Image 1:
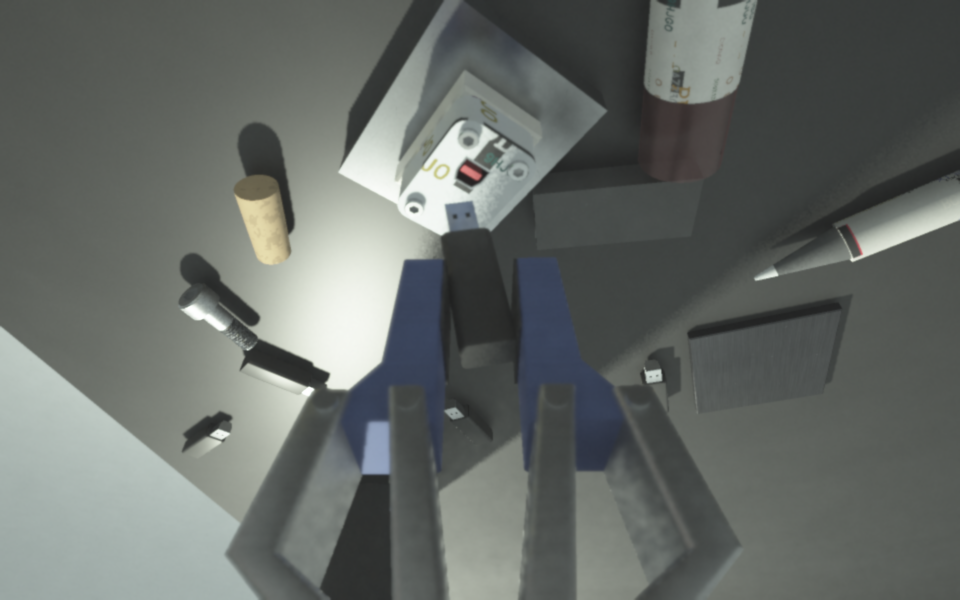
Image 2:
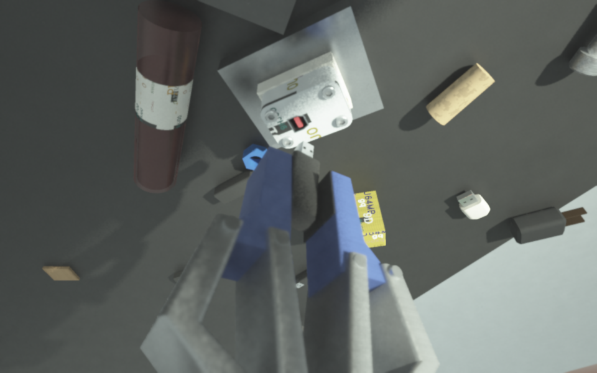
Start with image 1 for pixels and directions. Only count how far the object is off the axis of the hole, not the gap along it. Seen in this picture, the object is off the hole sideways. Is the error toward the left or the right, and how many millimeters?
Toward the left, 3 mm

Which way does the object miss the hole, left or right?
left

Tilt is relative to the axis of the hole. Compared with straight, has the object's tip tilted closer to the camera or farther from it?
Closer to the camera.

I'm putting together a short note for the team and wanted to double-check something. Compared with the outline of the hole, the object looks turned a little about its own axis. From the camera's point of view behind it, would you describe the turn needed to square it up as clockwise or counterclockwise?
Clockwise

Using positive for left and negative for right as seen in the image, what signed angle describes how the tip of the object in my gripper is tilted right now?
10°
